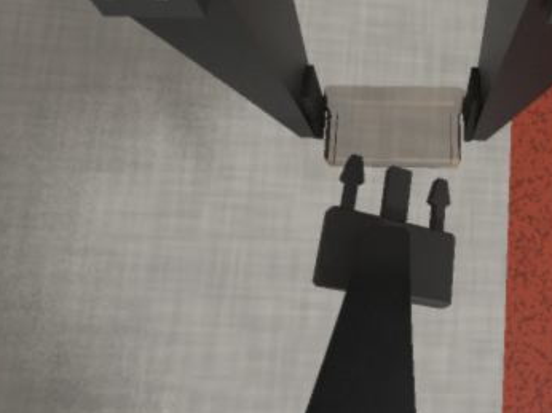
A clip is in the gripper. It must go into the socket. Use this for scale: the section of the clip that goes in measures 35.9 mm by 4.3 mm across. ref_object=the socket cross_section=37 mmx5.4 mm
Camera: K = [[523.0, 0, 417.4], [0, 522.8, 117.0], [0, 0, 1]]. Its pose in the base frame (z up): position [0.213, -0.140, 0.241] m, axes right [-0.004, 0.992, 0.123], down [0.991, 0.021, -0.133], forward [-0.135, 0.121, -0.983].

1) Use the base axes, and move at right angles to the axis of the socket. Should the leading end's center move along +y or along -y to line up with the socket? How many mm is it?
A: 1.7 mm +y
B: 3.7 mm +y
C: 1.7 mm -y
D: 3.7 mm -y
C
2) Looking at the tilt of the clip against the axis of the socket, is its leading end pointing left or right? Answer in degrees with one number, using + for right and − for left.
5.3
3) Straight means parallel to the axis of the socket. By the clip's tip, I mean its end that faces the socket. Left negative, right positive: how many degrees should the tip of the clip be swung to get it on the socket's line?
-5.3°
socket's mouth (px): (392,163)
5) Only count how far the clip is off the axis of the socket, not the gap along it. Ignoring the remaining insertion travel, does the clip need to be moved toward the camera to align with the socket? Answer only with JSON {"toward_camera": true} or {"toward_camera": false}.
{"toward_camera": false}
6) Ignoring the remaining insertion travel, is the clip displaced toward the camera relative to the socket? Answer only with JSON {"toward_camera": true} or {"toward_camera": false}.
{"toward_camera": true}
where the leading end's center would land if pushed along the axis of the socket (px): (399,161)
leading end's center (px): (399,169)
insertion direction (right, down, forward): [0.01, -0.94, 0.33]
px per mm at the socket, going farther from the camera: 0.8
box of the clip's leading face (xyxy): [347, 153, 448, 184]
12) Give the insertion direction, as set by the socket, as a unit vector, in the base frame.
[-0.98, 0.03, -0.20]
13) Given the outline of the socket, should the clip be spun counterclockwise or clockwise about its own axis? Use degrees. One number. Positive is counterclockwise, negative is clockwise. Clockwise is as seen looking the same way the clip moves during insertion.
24.9
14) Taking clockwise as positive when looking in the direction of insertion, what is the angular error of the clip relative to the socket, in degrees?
24.9°
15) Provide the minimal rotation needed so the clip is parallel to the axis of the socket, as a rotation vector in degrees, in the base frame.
[-1, 8, 6]
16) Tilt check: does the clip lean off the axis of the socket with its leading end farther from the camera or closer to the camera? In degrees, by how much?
8.8° farther
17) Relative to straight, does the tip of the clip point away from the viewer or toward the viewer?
away
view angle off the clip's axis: 67.5°
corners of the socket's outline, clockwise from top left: (332,160), (452,162), (451,166), (335,164)
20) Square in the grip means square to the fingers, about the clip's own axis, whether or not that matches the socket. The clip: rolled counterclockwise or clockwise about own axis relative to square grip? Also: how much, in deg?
24.9° clockwise
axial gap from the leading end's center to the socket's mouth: 2.7 mm
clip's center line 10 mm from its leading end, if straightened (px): (398,201)
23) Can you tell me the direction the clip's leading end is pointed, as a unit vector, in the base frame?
[-0.93, 0.13, -0.34]
